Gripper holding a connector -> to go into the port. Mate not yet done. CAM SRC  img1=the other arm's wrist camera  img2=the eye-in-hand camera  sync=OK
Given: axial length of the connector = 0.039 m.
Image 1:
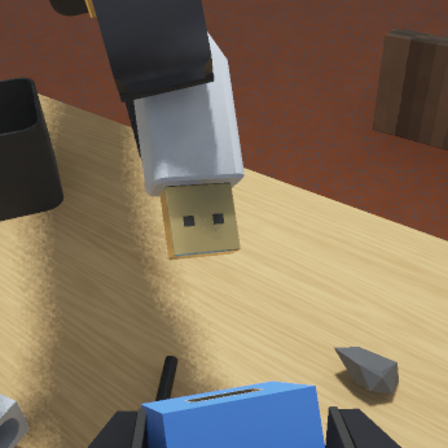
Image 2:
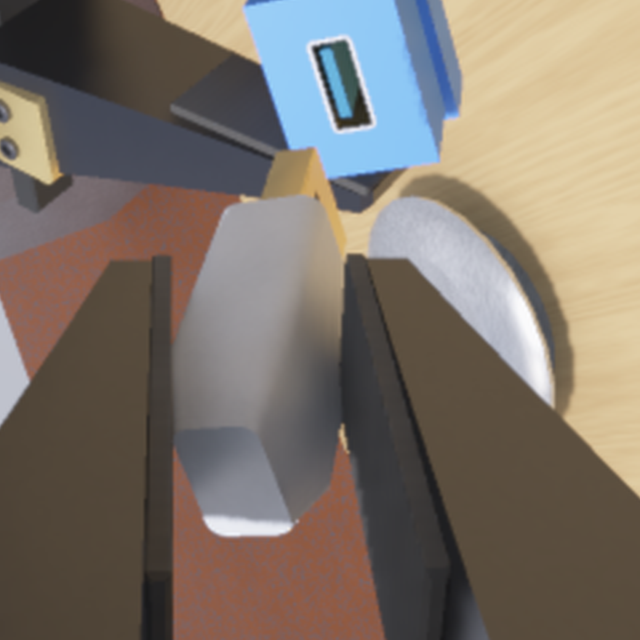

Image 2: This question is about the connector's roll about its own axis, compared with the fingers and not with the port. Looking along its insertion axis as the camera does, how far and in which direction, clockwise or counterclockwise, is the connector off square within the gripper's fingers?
It's 18.9° counterclockwise off square in the fingers.
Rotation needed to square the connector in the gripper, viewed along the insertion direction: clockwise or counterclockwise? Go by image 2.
Clockwise
